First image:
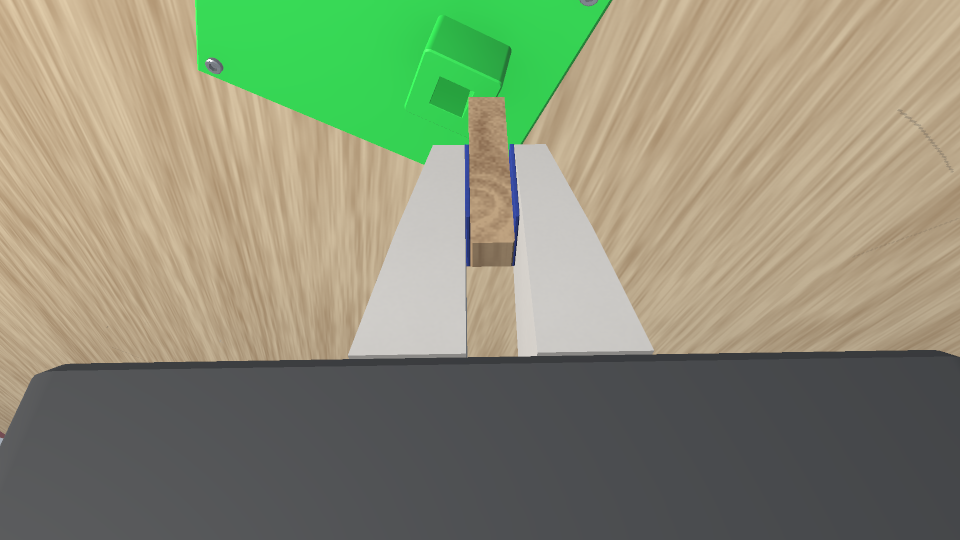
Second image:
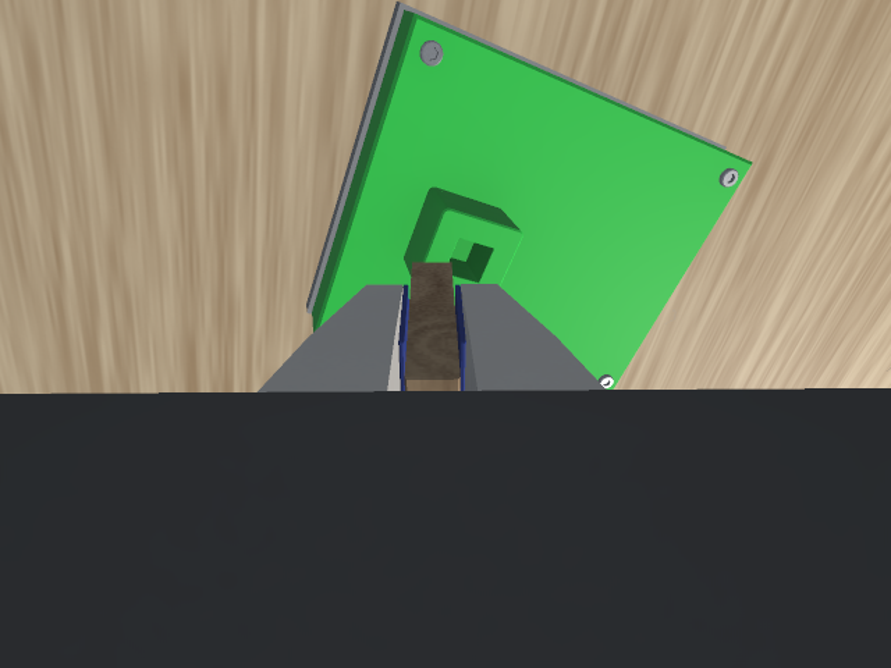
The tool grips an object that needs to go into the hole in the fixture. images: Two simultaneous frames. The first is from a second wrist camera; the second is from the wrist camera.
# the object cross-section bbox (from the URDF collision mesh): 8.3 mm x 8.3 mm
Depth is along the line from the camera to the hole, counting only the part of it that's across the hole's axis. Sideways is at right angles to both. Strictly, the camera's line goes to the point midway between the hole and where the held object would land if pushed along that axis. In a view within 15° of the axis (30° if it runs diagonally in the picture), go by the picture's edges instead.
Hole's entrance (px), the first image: [451, 98]
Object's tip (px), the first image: [486, 110]
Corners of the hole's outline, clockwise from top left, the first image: [440, 76], [473, 92], [461, 117], [429, 103]
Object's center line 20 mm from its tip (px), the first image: [488, 171]
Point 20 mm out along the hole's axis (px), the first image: [432, 153]
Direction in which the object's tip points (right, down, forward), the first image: [-0.02, -0.81, 0.58]
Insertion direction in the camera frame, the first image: [0.18, -0.79, 0.59]
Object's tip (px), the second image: [431, 279]
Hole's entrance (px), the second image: [469, 261]
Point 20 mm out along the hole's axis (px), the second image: [495, 303]
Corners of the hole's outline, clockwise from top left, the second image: [458, 238], [493, 248], [478, 282], [444, 273]
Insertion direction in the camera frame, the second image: [-0.22, -0.53, 0.82]
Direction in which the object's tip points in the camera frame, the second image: [-0.01, -0.52, 0.85]
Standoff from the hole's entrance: 5 mm
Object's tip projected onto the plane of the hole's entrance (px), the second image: [427, 270]
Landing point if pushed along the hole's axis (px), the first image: [489, 98]
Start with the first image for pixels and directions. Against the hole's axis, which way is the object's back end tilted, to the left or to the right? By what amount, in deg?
12 degrees right
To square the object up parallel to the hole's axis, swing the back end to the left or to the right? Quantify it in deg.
12 degrees left
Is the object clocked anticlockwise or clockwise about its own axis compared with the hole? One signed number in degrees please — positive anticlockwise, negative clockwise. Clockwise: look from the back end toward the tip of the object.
21
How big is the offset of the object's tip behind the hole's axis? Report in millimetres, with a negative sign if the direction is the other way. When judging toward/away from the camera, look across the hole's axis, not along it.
-4
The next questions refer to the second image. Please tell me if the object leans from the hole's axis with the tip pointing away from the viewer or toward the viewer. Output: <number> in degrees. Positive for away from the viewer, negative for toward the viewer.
6
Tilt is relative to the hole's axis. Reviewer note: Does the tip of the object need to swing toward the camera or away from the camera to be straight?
The tip needs to swing 6° toward the camera.
